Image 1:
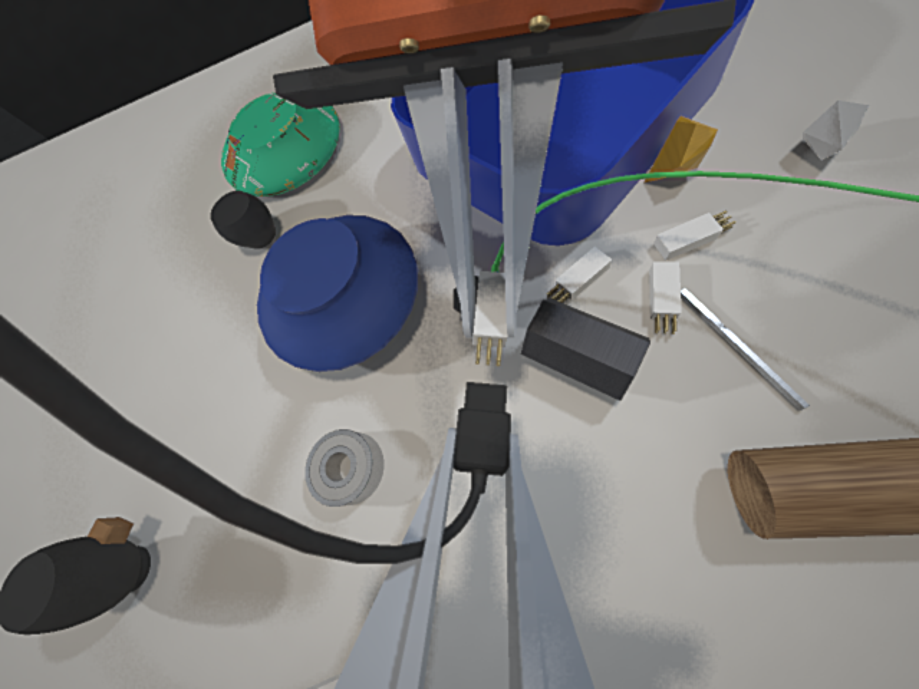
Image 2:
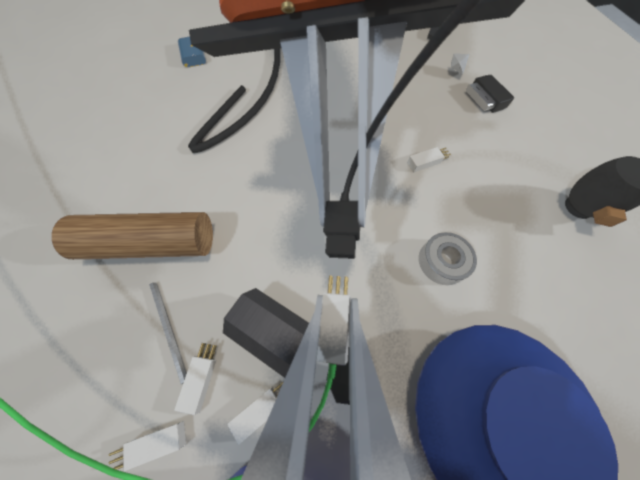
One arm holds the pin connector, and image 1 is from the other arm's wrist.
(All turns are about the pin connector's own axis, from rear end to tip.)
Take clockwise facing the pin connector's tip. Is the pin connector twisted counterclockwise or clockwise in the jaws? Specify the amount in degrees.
Clockwise, 11 degrees
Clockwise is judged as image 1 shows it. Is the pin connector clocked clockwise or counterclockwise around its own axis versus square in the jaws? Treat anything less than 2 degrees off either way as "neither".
Clockwise
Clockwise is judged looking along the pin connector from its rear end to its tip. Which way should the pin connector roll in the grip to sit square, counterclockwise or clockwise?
Clockwise
